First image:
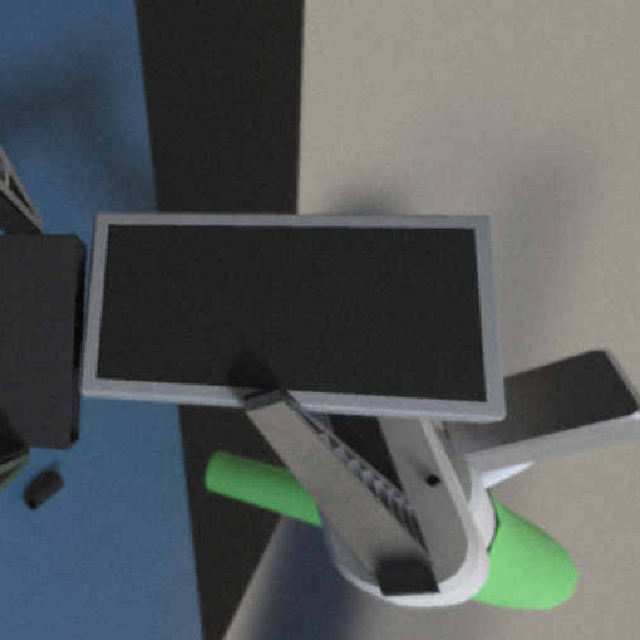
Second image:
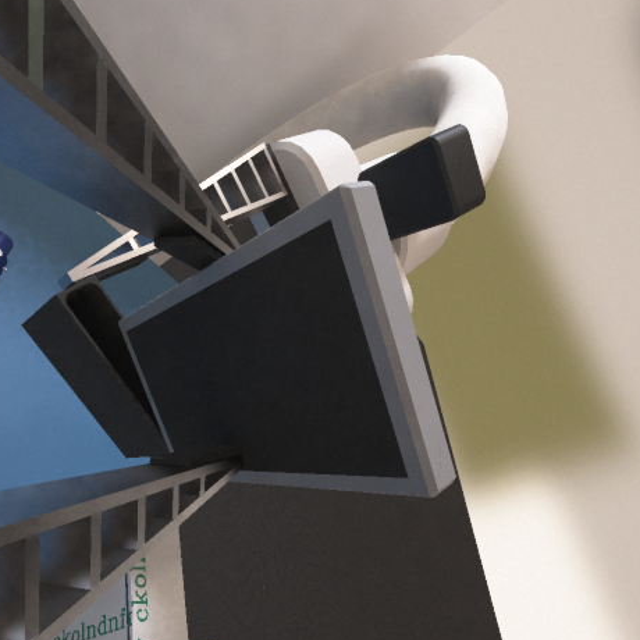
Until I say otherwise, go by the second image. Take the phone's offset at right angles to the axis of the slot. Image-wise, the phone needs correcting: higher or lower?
Higher

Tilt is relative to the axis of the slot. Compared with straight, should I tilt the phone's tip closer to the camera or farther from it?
Closer to the camera.

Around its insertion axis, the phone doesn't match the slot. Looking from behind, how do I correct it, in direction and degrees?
Counter-clockwise by 15.1°

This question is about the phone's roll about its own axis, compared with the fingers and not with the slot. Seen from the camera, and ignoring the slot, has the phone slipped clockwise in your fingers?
No

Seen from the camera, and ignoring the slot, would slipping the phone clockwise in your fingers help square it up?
Yes

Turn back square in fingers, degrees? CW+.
+21.2°

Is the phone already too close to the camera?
No
